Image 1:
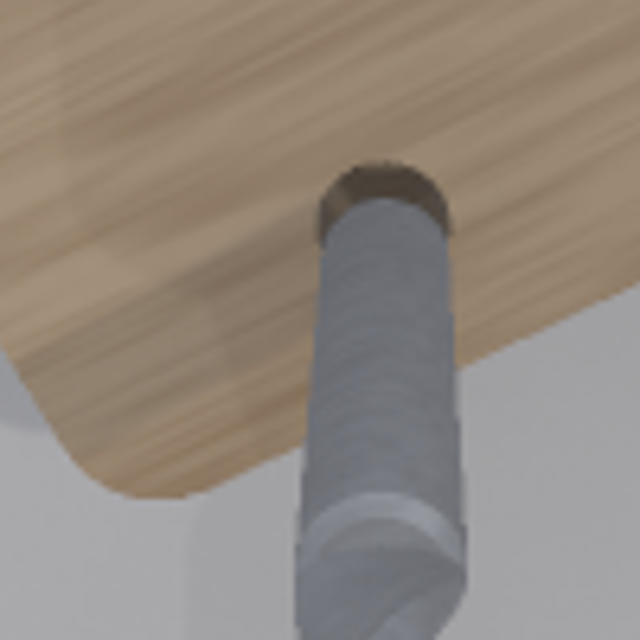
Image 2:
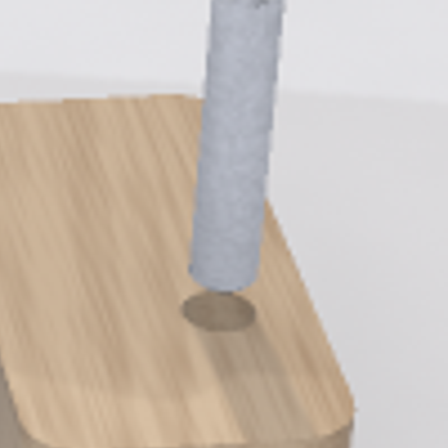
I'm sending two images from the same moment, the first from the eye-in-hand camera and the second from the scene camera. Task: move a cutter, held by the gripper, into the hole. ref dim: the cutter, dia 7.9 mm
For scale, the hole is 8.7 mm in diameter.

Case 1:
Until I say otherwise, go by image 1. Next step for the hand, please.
It's lined up and straight, so slide it straight in.
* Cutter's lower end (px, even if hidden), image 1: (385, 254)
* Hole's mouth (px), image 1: (383, 225)
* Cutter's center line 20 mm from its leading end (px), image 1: (383, 406)
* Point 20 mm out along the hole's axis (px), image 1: (381, 366)
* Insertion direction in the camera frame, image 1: [0.00, -0.22, 0.98]
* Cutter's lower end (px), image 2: (222, 277)
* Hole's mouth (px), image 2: (218, 311)
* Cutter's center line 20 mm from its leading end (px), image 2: (236, 125)
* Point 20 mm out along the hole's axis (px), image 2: (232, 160)
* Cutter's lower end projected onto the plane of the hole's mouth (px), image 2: (219, 311)
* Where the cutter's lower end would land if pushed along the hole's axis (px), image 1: (385, 226)
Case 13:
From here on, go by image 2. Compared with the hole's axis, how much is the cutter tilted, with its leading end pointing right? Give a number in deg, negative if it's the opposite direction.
0
